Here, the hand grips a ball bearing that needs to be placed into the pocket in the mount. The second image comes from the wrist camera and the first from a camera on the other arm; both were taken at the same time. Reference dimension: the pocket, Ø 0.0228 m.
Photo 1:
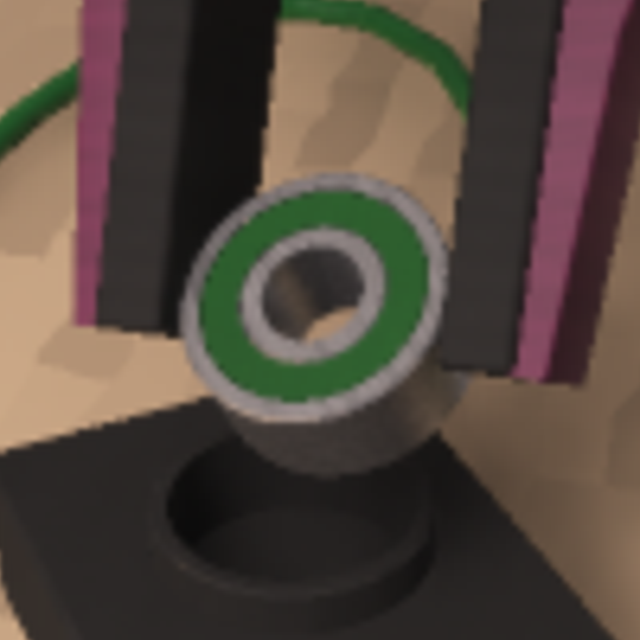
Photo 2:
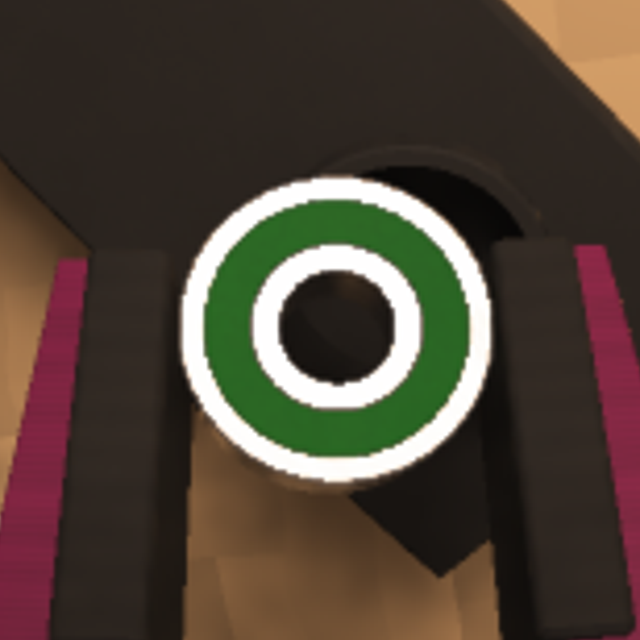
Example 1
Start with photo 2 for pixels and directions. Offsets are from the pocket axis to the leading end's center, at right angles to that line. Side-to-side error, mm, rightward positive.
-5.8 mm

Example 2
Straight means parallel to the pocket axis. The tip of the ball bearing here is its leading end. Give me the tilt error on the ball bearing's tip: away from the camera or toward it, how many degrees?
Away from the camera, 31.0°

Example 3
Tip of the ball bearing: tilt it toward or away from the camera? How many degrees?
Toward, 31.0°

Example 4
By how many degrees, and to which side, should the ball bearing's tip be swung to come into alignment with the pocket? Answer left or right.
3.5 degrees, right

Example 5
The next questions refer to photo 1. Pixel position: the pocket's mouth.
(292, 499)

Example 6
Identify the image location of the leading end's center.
(346, 353)

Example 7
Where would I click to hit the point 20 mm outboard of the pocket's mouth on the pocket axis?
(285, 308)

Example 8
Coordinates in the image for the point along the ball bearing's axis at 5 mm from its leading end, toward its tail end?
(329, 323)

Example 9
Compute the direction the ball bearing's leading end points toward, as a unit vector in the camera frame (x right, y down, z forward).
[0.29, 0.33, 0.90]

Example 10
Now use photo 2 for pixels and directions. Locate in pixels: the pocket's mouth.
(407, 290)

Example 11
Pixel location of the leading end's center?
(330, 349)

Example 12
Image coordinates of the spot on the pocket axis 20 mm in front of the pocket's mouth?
(405, 375)

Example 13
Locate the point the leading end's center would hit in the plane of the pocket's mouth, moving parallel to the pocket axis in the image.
(341, 279)

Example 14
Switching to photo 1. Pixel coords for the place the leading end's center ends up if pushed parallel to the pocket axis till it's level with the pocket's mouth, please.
(348, 519)
